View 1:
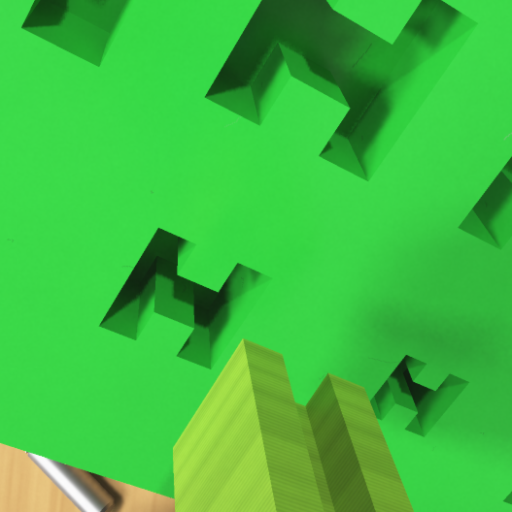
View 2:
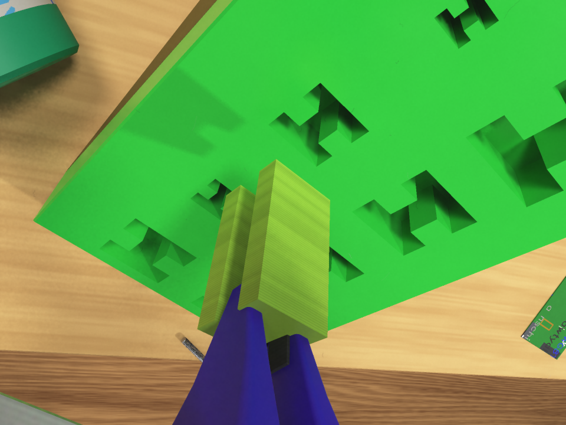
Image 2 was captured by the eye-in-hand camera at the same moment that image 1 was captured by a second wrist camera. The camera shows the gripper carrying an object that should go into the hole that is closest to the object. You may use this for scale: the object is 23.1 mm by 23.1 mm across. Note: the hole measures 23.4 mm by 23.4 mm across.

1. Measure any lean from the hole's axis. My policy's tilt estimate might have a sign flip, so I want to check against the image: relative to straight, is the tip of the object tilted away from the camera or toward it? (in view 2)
The tip is tilted toward the camera.

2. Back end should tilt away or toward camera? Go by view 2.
toward

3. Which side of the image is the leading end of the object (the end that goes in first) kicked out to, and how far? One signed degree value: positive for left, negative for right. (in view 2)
3°

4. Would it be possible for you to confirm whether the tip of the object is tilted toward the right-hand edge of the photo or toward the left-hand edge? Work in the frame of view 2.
It is tilted toward the left-hand edge.

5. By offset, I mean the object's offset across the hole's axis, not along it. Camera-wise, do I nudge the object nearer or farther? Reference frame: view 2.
nearer

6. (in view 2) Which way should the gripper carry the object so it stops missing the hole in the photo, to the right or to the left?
It should carry it to the right.

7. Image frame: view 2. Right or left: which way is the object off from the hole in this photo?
It's off to the left.
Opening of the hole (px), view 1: (186, 302)
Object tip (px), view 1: (269, 417)
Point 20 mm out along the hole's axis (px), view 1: (186, 374)
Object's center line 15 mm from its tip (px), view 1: (283, 485)
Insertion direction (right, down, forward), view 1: [-0.13, -0.42, 0.90]
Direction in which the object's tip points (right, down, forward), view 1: [-0.17, -0.37, 0.91]
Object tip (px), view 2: (277, 197)
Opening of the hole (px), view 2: (318, 128)
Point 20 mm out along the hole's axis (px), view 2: (313, 167)
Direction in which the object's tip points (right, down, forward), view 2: [0.08, -0.75, 0.66]
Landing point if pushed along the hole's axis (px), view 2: (286, 151)
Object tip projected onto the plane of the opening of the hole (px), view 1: (257, 330)
